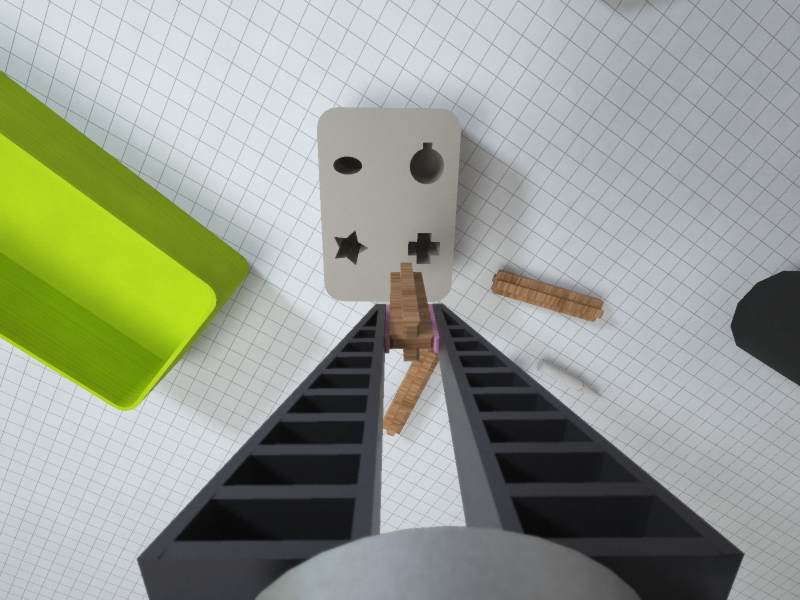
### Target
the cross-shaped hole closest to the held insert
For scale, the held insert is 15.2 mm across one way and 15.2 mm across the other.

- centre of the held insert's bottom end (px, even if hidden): (405, 276)
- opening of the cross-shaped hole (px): (423, 248)
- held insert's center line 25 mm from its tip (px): (407, 293)
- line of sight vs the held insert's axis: 18.0°

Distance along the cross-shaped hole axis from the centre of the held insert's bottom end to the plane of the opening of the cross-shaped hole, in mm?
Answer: Can't tell exactly when looking along the axis: about 20 to 46 mm. A look from the side would settle it.
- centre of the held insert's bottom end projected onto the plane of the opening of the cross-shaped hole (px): (404, 261)
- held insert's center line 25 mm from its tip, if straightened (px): (407, 293)

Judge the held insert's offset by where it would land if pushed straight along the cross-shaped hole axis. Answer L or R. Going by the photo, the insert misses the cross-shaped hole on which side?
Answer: L

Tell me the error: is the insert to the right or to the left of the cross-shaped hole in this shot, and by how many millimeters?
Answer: To the left, 11.7 millimeters

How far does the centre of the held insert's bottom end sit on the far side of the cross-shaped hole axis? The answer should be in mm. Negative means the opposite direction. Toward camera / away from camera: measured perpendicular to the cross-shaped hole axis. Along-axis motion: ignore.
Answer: 5.4

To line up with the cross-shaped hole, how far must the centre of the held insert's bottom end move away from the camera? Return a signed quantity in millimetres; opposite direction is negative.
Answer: -5.4
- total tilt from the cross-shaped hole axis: 0.0°
